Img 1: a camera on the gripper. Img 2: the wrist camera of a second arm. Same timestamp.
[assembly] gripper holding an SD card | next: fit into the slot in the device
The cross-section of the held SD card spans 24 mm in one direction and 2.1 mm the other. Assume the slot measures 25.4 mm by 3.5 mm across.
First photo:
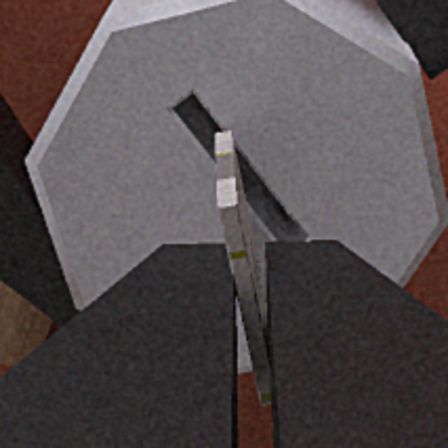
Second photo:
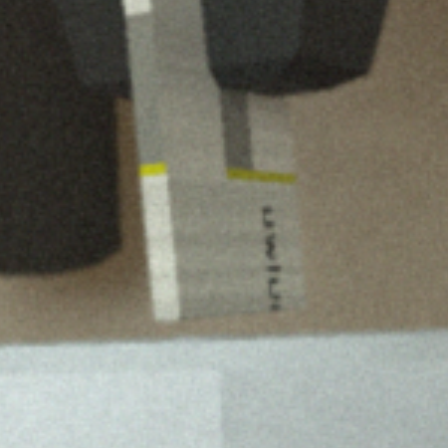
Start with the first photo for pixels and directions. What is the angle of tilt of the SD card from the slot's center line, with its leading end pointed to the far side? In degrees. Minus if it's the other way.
2
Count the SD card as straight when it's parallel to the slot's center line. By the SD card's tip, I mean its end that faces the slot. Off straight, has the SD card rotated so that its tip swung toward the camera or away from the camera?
Away from the camera
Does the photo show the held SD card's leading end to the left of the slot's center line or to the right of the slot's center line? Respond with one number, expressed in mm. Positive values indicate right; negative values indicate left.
0.2
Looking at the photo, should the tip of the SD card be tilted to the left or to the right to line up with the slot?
To the right.
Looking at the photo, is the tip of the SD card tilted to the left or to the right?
To the left.
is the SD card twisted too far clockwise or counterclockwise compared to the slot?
clockwise
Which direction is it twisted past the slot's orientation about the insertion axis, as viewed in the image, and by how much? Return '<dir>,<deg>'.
clockwise,26
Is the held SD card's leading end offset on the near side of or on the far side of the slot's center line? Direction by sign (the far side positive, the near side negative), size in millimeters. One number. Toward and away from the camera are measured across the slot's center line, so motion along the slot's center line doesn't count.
5.2
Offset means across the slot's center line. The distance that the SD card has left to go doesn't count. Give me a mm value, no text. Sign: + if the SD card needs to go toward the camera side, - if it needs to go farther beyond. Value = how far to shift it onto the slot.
5.2
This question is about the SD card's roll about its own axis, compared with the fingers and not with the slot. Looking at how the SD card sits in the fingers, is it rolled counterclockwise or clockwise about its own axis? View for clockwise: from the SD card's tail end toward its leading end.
counterclockwise
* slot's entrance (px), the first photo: (241, 176)
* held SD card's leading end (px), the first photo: (241, 217)
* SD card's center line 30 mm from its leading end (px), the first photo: (248, 300)
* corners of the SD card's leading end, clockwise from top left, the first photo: (215, 132), (231, 129), (266, 297), (251, 300)
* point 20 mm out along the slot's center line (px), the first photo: (239, 229)
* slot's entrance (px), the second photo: (197, 338)
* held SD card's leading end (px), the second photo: (236, 314)
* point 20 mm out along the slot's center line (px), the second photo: (187, 76)
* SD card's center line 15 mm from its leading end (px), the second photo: (219, 124)
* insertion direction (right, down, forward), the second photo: [0.03, 0.99, 0.12]
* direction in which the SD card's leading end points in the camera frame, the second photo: [0.08, 0.99, 0.13]
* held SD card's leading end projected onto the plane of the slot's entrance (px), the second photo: (237, 336)
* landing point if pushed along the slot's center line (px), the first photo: (241, 213)
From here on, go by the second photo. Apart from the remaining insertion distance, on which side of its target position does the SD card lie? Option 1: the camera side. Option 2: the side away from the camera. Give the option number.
2
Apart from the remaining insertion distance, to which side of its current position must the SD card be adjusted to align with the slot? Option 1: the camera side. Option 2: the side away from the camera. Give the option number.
1
